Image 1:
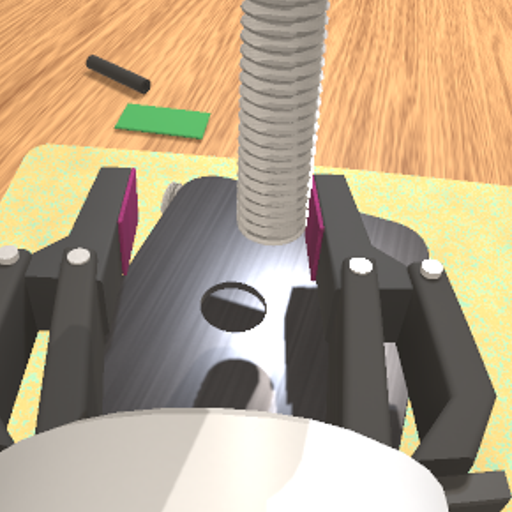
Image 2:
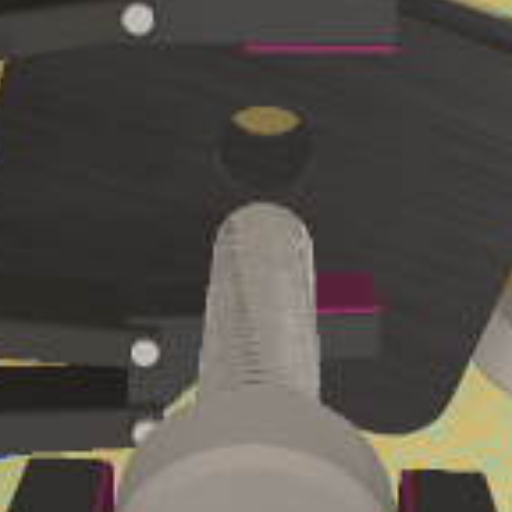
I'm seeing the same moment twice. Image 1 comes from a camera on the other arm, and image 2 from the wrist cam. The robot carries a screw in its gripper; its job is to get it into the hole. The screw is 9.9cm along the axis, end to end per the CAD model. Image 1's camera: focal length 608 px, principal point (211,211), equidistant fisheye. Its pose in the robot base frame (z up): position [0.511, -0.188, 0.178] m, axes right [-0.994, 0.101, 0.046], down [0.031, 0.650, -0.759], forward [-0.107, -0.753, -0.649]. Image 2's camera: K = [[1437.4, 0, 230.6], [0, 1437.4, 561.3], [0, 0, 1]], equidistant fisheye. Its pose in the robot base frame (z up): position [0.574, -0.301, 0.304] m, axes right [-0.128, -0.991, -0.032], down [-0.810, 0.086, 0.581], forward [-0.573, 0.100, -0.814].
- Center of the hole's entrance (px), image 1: (233,306)
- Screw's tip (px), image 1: (271,223)
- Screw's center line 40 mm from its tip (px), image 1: (282,60)
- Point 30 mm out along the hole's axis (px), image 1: (243,217)
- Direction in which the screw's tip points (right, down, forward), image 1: [0.01, 0.76, 0.65]
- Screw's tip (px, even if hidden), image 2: (262,246)
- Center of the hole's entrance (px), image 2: (265,151)
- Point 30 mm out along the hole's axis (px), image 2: (263,213)
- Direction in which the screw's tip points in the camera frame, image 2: [0.03, -0.54, 0.84]
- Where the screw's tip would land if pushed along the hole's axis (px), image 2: (264,185)
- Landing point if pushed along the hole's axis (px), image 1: (258,307)

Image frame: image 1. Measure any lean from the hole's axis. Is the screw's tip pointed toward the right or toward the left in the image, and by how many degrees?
Toward the right, 3°

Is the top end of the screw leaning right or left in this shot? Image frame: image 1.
Left.

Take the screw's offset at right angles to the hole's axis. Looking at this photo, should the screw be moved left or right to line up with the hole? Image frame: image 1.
It should be moved left.

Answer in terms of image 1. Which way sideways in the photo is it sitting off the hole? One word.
right
